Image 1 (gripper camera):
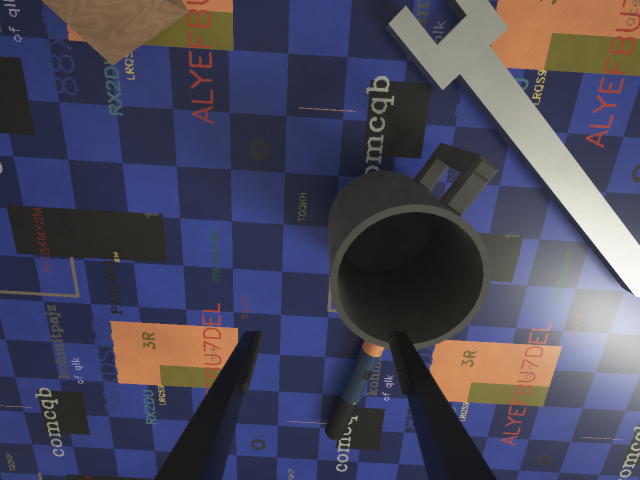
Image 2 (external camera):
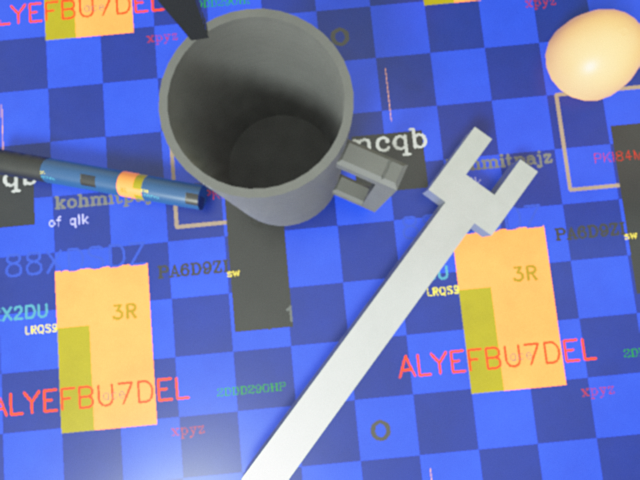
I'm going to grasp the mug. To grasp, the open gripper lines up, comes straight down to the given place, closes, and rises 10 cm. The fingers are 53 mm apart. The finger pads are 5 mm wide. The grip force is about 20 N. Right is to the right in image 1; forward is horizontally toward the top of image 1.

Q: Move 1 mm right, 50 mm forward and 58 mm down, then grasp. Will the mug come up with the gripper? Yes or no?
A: No

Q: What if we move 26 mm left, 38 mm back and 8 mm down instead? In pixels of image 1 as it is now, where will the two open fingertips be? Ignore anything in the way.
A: (214, 394) and (326, 394)

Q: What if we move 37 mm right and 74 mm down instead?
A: (341, 266) and (429, 266)

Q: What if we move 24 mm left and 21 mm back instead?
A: (208, 376) and (329, 376)

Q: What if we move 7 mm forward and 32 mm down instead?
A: (271, 286) and (378, 286)

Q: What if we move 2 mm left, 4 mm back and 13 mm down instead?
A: (261, 327) and (377, 327)

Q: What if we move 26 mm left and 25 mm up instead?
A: (177, 373) and (325, 374)

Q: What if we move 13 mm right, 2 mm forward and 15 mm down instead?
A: (294, 313) and (411, 313)

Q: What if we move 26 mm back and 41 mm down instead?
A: (276, 333) and (373, 334)
